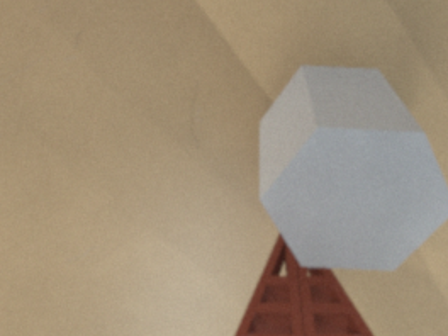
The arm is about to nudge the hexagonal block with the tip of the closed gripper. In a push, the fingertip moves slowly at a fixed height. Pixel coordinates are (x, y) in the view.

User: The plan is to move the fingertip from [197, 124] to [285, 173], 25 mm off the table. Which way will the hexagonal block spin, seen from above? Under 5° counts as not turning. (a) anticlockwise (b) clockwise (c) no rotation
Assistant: a
